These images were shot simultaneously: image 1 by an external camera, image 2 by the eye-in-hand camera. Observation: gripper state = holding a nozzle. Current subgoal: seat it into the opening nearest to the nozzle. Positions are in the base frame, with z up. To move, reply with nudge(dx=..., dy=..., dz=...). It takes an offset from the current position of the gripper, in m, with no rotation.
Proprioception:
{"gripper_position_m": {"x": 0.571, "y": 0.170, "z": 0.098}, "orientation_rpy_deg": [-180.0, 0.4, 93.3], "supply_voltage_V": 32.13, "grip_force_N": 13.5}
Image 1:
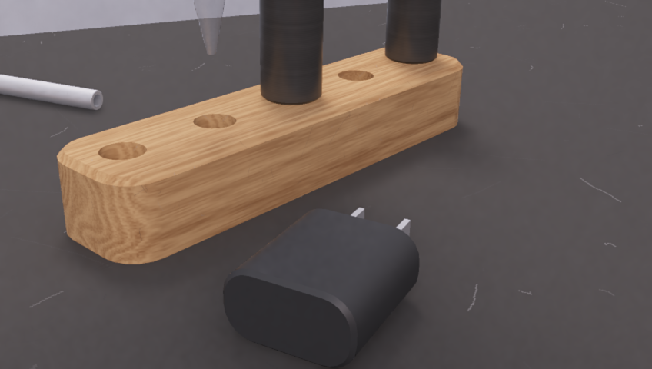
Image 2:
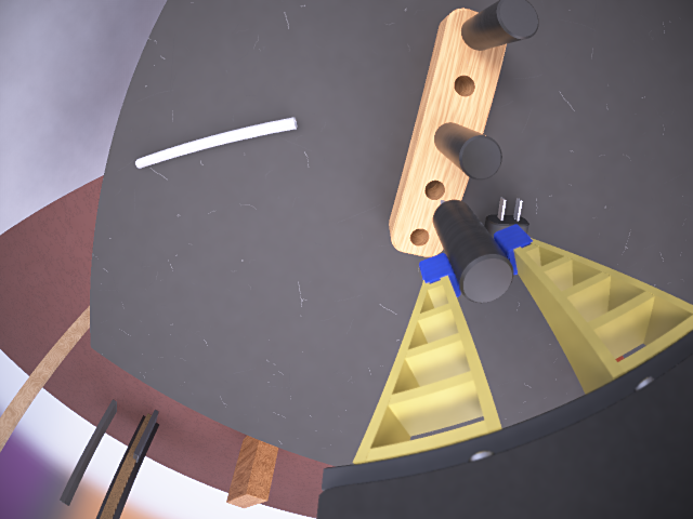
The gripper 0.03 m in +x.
nudge(dx=0.030, dy=0.000, dz=0.000)

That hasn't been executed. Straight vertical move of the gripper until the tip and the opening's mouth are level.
nudge(dx=0.000, dy=0.000, dz=-0.020)
